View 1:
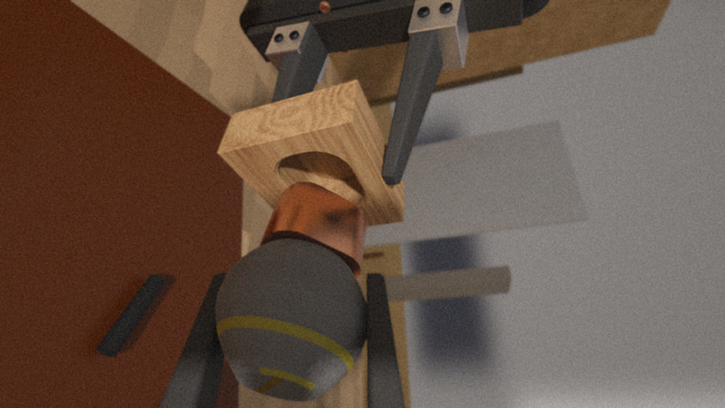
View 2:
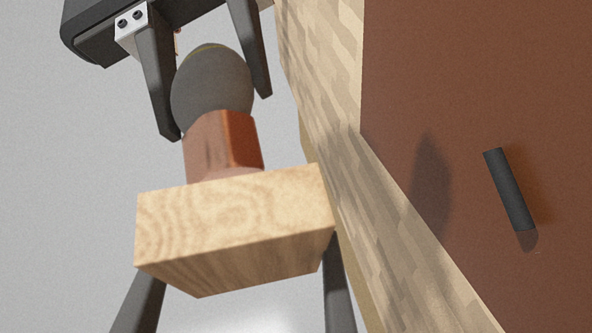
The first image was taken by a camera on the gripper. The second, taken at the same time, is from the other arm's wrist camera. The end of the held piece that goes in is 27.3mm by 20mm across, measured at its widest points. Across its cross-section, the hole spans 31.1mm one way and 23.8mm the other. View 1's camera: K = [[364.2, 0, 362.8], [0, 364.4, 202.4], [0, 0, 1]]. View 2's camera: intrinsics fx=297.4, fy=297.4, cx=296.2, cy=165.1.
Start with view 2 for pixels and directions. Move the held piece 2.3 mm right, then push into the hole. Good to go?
No. Tilt the held piece's back end 3° right and 11° to the far side, pivoting on its tip. Twist it 38° clockwise, as seen from its back end. Then make that move, and slide it straight in.
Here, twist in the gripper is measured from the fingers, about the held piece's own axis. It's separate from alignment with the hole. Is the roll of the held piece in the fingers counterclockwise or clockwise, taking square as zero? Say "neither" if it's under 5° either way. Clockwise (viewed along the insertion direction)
clockwise
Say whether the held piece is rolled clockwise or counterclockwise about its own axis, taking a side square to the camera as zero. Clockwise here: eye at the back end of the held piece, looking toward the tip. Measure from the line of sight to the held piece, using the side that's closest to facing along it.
counterclockwise
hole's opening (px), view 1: (322, 186)
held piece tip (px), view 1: (322, 212)
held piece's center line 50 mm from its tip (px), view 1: (277, 384)
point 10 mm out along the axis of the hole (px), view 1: (318, 212)
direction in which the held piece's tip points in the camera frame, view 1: [0.10, -0.69, 0.72]
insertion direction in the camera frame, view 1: [0.06, -0.82, 0.57]
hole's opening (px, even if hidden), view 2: (237, 214)
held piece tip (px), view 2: (226, 182)
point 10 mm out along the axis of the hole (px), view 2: (234, 186)
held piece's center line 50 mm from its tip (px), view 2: (206, 60)
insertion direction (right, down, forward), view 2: [0.21, 0.84, -0.50]
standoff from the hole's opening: 11.2 mm
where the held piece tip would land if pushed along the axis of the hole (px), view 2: (230, 214)
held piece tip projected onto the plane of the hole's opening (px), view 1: (326, 183)
